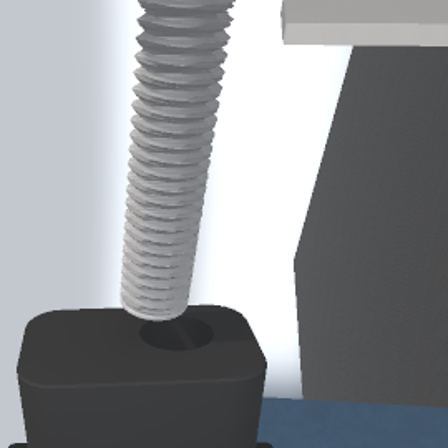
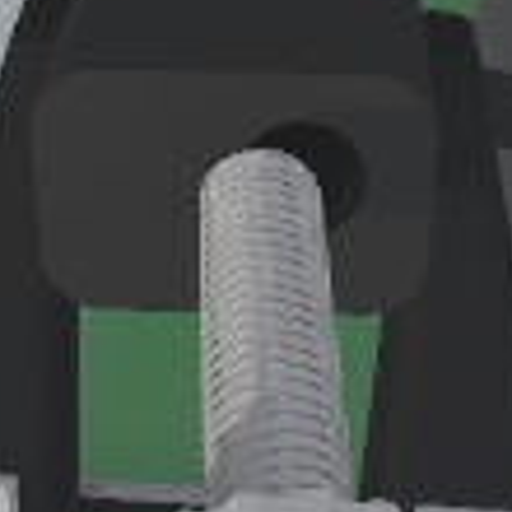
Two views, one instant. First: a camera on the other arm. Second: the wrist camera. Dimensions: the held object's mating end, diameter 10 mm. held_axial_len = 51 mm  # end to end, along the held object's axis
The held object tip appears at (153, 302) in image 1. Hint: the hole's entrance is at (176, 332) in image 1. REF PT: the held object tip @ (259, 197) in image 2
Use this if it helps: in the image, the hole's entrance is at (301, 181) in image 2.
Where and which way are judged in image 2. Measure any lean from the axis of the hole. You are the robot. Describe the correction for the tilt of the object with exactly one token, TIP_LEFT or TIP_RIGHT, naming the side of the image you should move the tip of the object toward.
TIP_RIGHT

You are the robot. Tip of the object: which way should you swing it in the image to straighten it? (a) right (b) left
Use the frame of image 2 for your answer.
a
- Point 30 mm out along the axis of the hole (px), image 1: (184, 102)
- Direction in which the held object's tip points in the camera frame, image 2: [-0.05, -0.68, 0.73]
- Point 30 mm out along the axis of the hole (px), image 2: (296, 385)
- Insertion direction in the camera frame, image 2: [0.02, -0.56, 0.83]
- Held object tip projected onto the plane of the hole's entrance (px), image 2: (261, 171)

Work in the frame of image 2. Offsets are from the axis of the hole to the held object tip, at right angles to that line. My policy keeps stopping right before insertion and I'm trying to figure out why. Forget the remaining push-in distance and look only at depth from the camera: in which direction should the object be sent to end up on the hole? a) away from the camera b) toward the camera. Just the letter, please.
a
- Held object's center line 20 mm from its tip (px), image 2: (270, 364)
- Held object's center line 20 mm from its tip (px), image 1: (169, 159)

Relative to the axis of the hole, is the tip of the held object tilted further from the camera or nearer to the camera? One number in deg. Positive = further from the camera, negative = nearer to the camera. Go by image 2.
-8.5

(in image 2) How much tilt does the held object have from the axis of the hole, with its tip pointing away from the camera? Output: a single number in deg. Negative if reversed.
-8.5
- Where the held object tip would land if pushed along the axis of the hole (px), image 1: (153, 330)

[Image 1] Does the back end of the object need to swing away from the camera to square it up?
Yes

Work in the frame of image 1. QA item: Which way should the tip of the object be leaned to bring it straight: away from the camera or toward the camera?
The tip should be leaned 8.1° toward the camera.
